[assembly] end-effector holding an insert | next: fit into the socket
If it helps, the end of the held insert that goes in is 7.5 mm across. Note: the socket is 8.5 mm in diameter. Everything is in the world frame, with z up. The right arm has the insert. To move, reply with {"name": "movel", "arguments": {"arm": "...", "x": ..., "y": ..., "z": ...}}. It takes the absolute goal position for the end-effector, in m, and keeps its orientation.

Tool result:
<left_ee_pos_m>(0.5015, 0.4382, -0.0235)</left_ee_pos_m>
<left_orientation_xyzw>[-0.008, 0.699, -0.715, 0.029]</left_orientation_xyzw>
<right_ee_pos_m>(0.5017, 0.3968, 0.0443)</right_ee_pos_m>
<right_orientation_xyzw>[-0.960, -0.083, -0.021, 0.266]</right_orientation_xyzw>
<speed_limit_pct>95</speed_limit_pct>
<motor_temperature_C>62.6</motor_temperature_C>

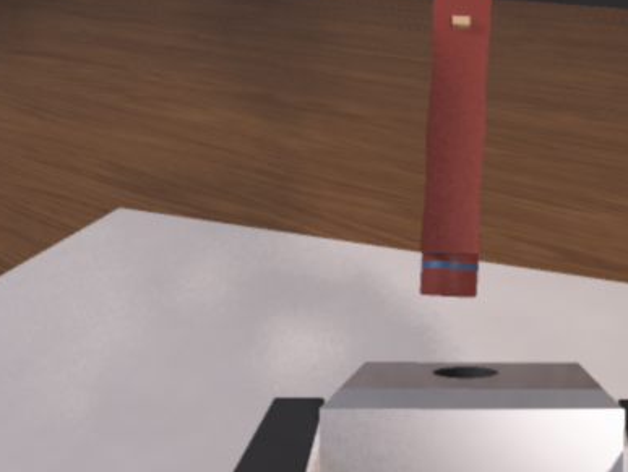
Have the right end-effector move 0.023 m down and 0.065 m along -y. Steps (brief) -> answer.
Now at (0.5017, 0.3968, 0.0443)
Move by (0.0000, -0.0650, -0.0230)
x: 0.5017 + 0.0000 = 0.5017
y: 0.3968 - 0.0650 = 0.3318
z: 0.0443 - 0.0230 = 0.0213
Answer: {"name": "movel", "arguments": {"arm": "right", "x": 0.5017, "y": 0.3318, "z": 0.0213}}
